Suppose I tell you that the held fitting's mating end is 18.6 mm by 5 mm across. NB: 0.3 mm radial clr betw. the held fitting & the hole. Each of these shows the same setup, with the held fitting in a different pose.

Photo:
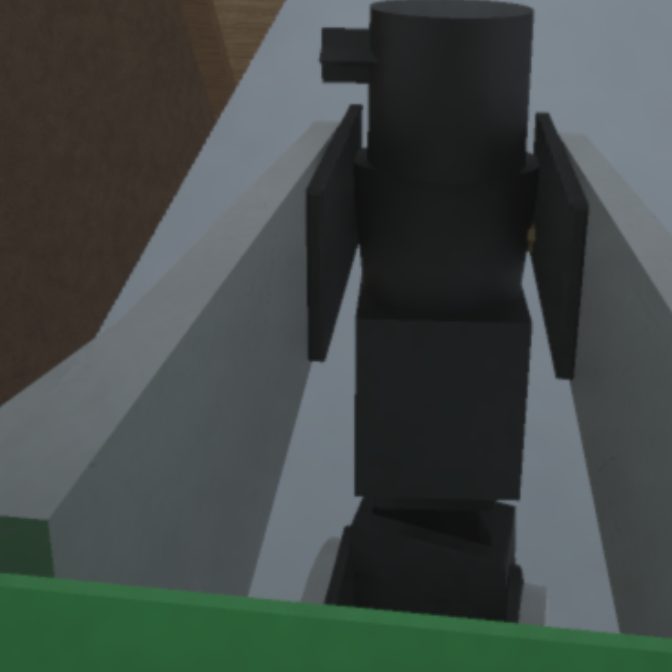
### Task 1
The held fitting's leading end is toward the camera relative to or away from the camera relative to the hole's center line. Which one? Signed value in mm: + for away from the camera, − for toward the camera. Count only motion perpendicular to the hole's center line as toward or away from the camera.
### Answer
0.2

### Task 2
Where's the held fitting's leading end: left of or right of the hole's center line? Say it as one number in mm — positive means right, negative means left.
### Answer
0.0

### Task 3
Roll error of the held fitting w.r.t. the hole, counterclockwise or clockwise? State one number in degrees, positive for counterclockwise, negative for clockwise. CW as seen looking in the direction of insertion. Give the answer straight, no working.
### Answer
17
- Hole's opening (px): (434, 513)

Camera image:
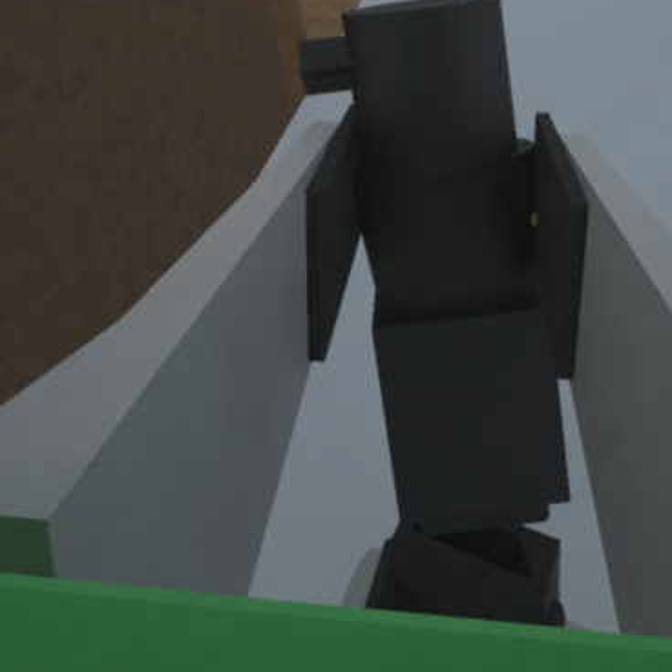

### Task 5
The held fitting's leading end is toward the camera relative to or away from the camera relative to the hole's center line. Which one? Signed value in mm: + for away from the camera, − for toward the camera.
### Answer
-1.7

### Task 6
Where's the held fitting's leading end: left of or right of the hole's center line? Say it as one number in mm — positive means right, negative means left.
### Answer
1.5

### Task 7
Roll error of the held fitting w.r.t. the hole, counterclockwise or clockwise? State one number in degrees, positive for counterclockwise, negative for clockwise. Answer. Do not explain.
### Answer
26
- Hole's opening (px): (474, 537)

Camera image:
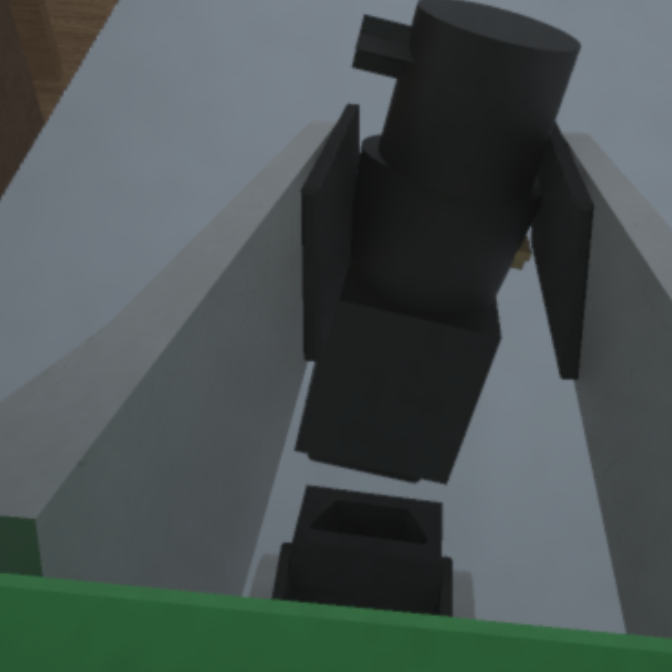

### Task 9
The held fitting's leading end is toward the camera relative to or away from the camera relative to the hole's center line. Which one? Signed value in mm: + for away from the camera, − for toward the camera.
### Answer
1.2

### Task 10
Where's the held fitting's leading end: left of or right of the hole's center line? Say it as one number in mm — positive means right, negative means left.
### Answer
-1.8

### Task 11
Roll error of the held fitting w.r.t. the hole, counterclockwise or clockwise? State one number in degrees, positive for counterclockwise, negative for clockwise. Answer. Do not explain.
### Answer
3
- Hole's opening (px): (370, 520)

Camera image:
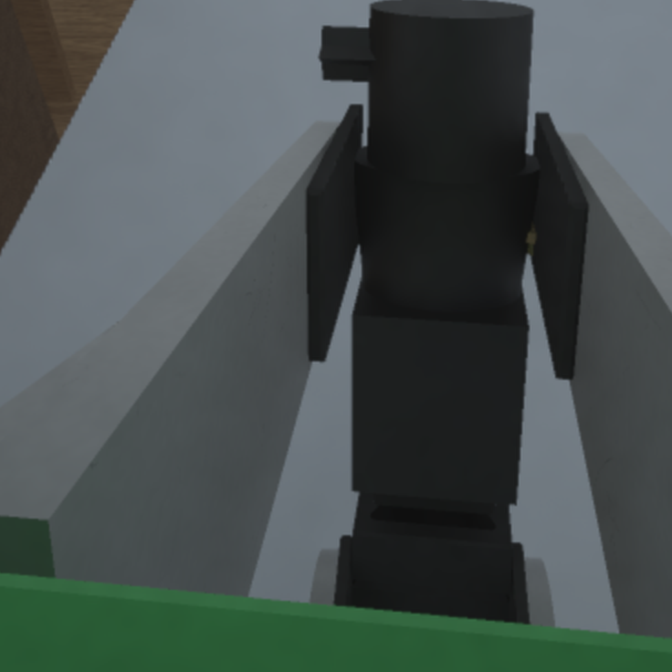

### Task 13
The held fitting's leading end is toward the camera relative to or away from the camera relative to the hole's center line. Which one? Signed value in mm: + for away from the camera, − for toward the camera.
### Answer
0.0

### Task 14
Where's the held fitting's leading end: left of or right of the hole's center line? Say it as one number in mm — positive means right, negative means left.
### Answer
0.0

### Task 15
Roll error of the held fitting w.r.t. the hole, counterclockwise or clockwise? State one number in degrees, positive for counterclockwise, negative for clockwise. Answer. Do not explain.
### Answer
0
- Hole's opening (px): (433, 507)

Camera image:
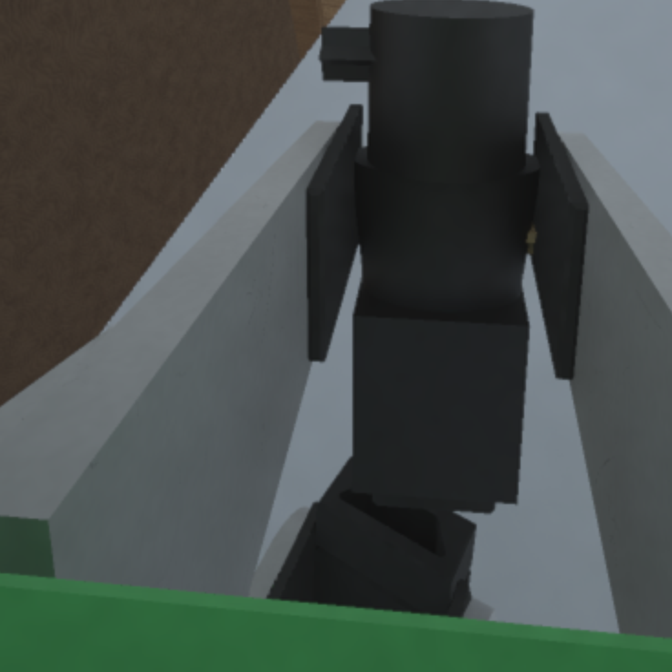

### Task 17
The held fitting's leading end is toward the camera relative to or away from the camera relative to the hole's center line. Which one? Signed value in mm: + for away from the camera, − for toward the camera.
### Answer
-1.9

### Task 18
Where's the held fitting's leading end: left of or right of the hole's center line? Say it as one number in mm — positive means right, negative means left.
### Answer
5.6

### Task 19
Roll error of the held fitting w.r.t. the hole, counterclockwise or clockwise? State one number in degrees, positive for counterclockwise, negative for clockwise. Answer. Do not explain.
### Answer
24
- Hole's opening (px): (396, 512)
